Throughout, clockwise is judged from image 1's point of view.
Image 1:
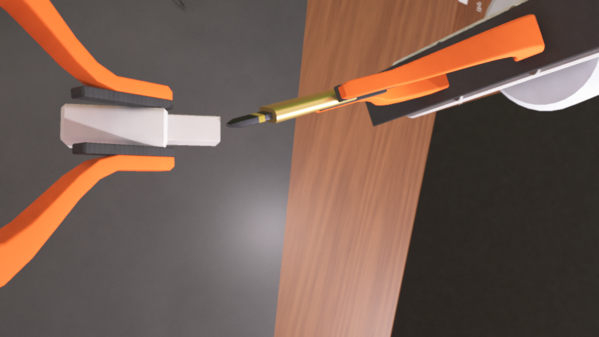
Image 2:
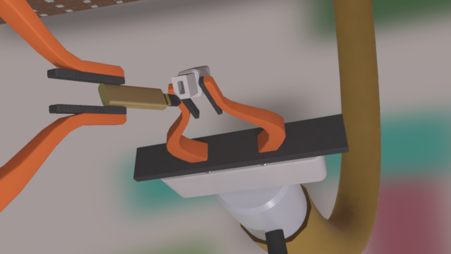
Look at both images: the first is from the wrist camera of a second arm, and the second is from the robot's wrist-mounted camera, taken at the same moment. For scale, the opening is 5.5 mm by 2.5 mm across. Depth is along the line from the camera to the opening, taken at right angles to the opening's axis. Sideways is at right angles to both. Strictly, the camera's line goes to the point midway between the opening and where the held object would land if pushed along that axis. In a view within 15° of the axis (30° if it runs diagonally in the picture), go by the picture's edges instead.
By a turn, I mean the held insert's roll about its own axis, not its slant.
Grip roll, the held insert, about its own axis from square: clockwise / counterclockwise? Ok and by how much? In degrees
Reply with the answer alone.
clockwise, 21 degrees
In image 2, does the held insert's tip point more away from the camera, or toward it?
away
